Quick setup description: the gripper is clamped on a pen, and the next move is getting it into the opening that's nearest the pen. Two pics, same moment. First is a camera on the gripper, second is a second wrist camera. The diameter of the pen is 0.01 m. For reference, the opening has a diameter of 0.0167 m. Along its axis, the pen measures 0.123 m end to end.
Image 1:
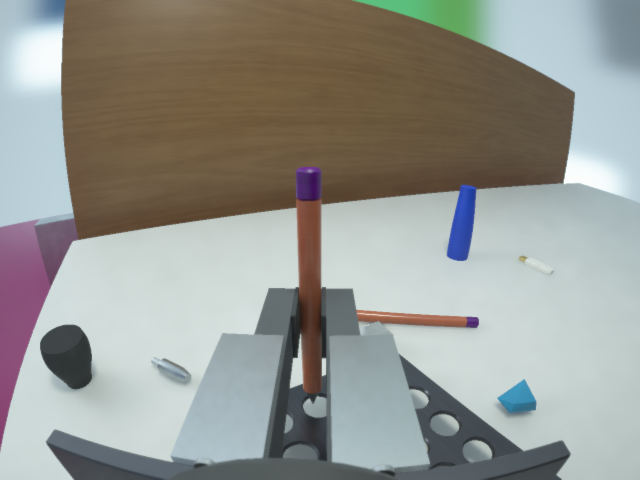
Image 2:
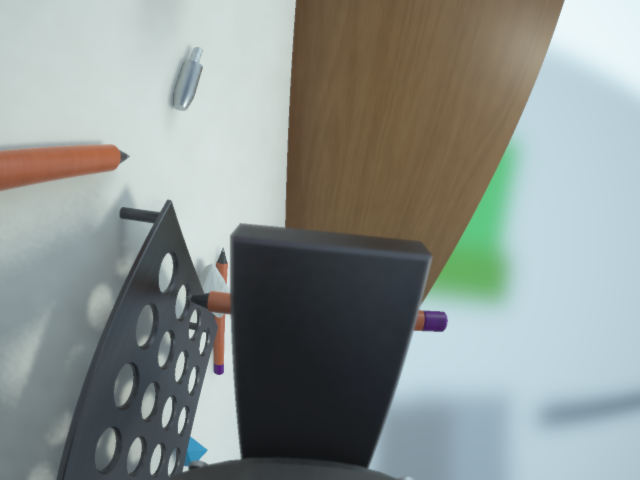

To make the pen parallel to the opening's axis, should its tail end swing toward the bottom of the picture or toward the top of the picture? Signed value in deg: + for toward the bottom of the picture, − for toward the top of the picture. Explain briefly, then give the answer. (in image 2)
Leading end at (185,297)
50 mm back along its center line: (291,310)
If it were straight, that would be at (290,316)
The difference has a component of 5.6 px toward the top of the picture
At about 2.22 px/mm, that's 5.6 / 2.22 = 2.5 mm
Its tail end leans asin(2.5 / 50) = 3° that way, so its leading end points toward the bottom of the picture
=> 3

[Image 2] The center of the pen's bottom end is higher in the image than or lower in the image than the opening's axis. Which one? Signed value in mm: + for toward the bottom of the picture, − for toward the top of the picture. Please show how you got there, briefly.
Leading end at (185,297), opening at (183,302)
Gap along the axis ≈ 1.4 mm
Pushed straight in, it lands at (183,297)
Its miss has a component of 5.0 px toward the top of the picture
Scale that way ≈ 2.11 px/mm
Offset = 5.0 / 2.11 = 2.4 mm
=> -2.4

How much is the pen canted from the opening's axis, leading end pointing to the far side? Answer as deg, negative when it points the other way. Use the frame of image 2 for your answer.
-1

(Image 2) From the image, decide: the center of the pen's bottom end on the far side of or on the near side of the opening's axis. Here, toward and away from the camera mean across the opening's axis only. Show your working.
Image 2: leading end at (185,297), opening at (183,302)
Image 1: leading end at (313,403), opening at (318,404)
Let g be the gap along the axis, d the offset away from image 2's camera, and s the offset downward in image 2
s ≈ -2.4 mm
In image 2 it looks 0.7 mm out along the axis: 0.93 g + 0.37 d = 0.7
In image 1 it looks -2.9 mm across the axis (right is positive): 0.53 d + 0.84 s = -2.9
Solving: g = 1.4 mm, d = -1.7 mm
=> Near side
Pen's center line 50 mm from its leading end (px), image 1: (311,329)
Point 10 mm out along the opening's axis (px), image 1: (318,392)
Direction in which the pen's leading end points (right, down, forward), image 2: [-0.99, -0.10, -0.03]
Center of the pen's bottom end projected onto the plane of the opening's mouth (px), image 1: (313,404)

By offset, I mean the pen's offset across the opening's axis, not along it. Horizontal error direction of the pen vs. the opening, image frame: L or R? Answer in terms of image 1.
L

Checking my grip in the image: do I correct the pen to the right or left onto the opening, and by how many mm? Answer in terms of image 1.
Right, 2.9 mm

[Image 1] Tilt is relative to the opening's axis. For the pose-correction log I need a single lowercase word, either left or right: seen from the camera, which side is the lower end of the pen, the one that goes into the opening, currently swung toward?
right

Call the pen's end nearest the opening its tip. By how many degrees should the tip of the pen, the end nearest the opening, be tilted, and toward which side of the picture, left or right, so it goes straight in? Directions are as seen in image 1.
2° to the left
